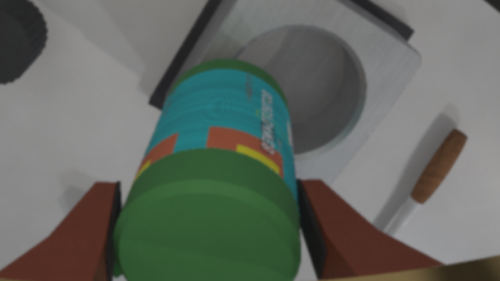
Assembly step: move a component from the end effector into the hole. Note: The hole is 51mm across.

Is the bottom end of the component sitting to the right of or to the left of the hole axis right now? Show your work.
Leading end at (227, 114), hole at (294, 97)
Gap along the axis ≈ 4.4 mm
Pushed straight in, it lands at (226, 109)
Its miss has a component of 68.5 px left
Scale that way ≈ 2.76 px/mm
Offset = 68.5 / 2.76 = 24.8 mm
Answer: Left
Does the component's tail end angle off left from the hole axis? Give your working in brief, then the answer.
Leading end at (227, 114)
50 mm back along its center line: (215, 195)
If it were straight, that would be at (231, 197)
The difference has a component of 15.5 px left
At about 3.69 px/mm, that's 15.5 / 3.69 = 4.2 mm
Its tail end leans asin(4.2 / 50) = 5° that way, so its leading end points right
Answer: Yes
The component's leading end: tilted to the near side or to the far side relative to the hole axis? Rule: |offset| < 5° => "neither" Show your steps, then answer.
Leading end at (227, 114)
50 mm back along its center line: (215, 195)
If it were straight, that would be at (231, 197)
The difference has a component of 3.6 px to the near side
At about 2.99 px/mm, that's 3.6 / 2.99 = 1.2 mm
Its tail end leans asin(1.2 / 50) = 1° that way, so its leading end points to the far side
Answer: neither
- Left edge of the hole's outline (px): (225, 111)
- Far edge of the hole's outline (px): (303, 156)
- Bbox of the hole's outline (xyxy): [224, 30, 361, 157]
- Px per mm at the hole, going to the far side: 2.5
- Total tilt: 5°
